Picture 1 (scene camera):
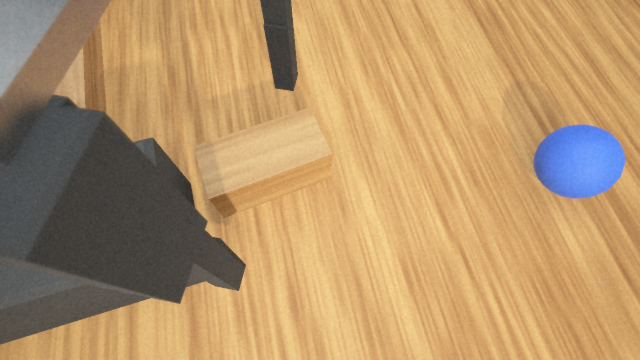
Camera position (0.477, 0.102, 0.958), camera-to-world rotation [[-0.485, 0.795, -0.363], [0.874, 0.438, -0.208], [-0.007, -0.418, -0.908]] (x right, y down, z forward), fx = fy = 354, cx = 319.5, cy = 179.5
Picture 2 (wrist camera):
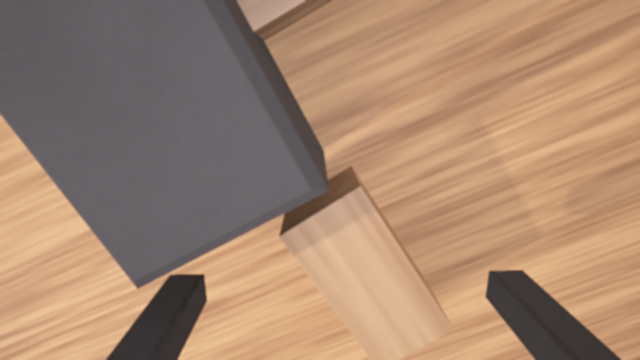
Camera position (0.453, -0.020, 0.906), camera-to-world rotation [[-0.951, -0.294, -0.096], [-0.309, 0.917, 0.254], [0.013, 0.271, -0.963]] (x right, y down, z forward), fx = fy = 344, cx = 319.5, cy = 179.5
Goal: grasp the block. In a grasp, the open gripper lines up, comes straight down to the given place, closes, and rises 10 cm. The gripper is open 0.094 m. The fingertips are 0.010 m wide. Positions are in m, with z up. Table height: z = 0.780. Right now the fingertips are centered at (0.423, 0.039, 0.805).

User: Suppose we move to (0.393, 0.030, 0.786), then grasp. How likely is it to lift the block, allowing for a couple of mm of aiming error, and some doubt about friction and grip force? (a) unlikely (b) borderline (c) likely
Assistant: b
